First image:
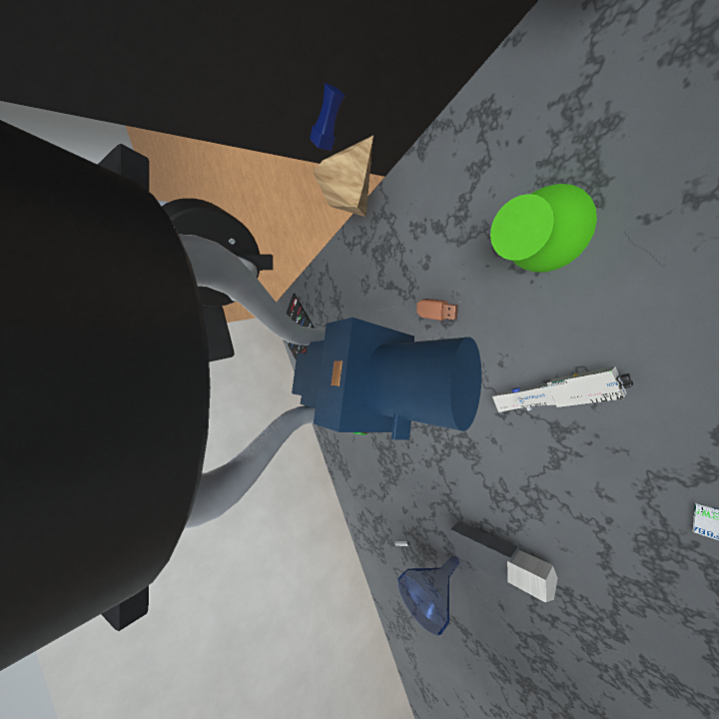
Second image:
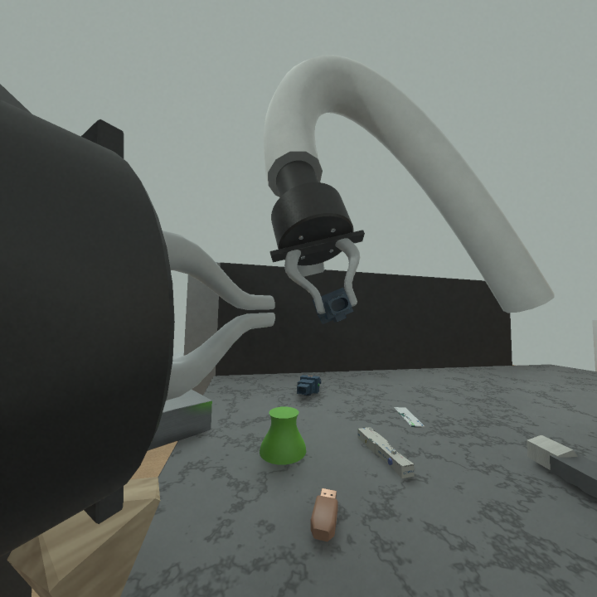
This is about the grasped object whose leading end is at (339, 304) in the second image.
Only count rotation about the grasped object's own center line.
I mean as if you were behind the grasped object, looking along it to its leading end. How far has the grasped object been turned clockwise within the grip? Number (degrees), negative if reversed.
9
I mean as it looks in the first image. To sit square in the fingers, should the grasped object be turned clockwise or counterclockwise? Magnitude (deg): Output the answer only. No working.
counterclockwise, 9 deg
